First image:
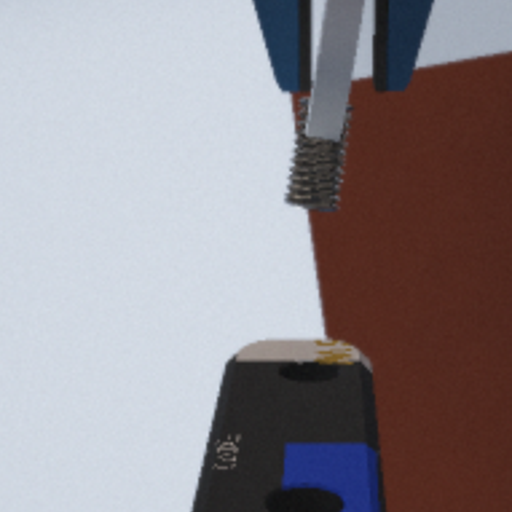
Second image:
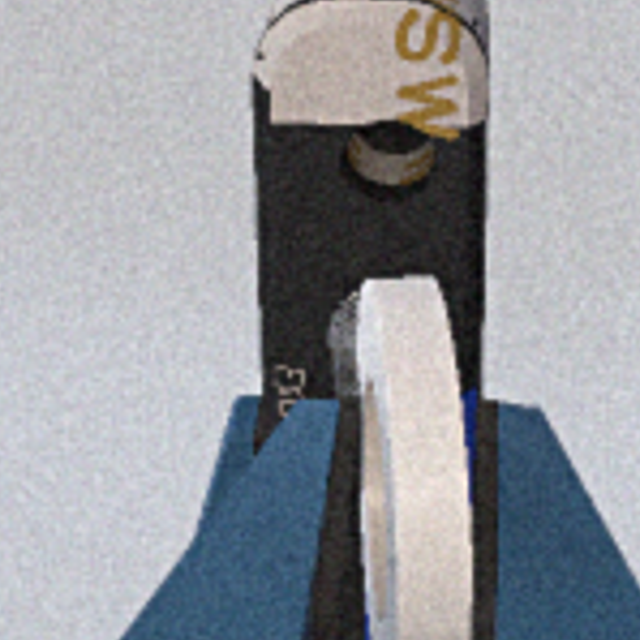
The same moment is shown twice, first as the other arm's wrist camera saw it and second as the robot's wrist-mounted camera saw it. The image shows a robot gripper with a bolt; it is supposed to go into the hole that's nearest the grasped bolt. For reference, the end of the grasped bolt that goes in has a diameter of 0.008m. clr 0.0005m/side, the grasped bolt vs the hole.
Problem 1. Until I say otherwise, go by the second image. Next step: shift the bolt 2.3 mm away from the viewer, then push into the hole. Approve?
Not yet. That move goes the wrong way. Swing the bolt's back end 9° to the left and 6° away from the viewer, pivoting on its tip. Shift the bolt 2.3 mm toward the viewer. Then slide it straight in.
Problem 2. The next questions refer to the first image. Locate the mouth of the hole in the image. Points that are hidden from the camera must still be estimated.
[310, 370]
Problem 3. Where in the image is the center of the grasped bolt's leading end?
[310, 206]
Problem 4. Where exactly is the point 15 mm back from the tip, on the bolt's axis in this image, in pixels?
[327, 99]
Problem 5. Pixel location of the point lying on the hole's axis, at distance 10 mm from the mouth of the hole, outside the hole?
[310, 306]
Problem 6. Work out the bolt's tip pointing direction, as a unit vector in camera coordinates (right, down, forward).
[-0.15, 0.97, 0.21]
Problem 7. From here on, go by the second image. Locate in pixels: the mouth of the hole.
[389, 163]
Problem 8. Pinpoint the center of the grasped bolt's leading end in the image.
[374, 329]
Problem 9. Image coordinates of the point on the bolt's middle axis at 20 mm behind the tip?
[400, 457]
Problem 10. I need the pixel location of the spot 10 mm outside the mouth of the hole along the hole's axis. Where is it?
[383, 214]
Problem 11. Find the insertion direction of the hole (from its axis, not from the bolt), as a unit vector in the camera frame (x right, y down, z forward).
[0.04, -0.39, 0.92]
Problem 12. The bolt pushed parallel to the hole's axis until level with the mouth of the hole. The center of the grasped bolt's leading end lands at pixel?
[391, 184]
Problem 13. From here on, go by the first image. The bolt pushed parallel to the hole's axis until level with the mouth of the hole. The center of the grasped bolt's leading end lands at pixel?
[311, 376]
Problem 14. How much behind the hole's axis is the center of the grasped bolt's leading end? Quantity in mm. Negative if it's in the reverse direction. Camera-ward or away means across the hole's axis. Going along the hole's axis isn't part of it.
-2.3
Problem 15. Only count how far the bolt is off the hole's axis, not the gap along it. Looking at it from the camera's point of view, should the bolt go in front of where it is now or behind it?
behind
